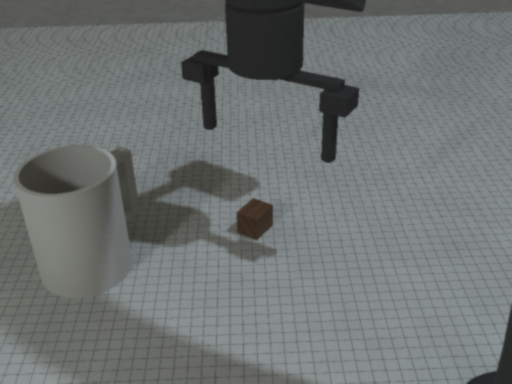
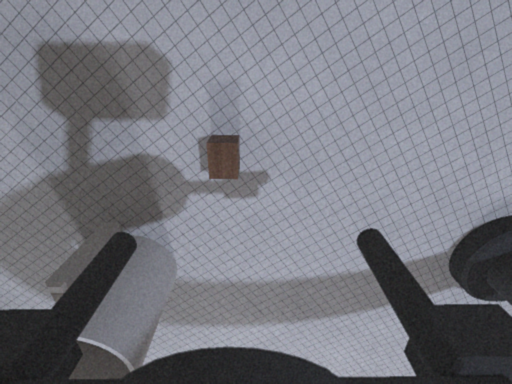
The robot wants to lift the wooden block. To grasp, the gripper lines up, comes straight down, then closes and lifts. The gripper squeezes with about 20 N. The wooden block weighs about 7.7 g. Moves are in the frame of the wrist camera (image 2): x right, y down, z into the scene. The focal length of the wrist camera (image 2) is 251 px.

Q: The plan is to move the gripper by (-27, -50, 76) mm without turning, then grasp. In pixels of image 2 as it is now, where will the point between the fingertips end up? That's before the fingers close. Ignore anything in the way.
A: (214, 154)

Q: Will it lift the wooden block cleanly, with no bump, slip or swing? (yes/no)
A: yes

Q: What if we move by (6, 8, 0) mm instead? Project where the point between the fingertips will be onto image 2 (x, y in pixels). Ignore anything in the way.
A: (260, 255)

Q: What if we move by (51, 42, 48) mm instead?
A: (327, 290)

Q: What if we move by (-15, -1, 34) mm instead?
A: (222, 225)

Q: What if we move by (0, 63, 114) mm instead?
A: (251, 284)

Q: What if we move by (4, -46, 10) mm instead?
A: (256, 141)

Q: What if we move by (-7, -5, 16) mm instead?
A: (234, 223)

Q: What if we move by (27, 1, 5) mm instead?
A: (304, 239)

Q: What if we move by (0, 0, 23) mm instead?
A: (247, 230)
